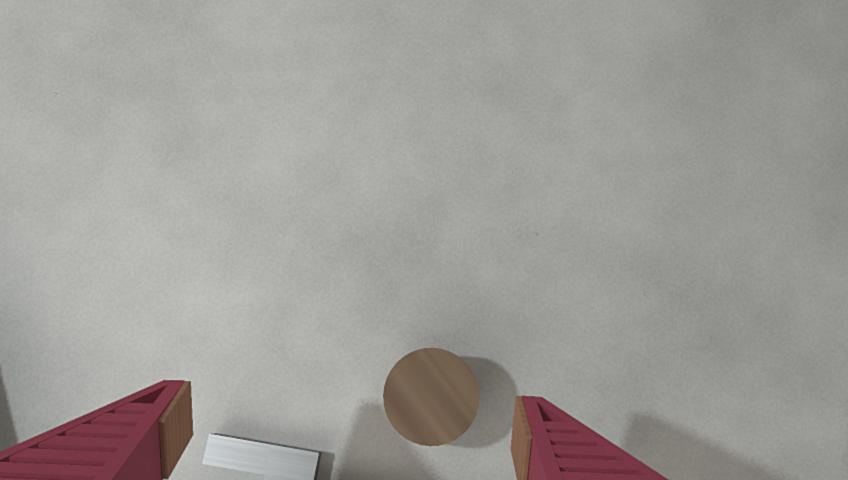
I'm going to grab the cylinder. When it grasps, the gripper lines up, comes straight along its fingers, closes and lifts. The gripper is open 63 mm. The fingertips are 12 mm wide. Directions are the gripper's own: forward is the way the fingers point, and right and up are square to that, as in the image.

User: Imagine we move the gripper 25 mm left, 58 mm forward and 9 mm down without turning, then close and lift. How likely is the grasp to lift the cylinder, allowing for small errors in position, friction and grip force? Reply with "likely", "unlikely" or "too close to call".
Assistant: unlikely
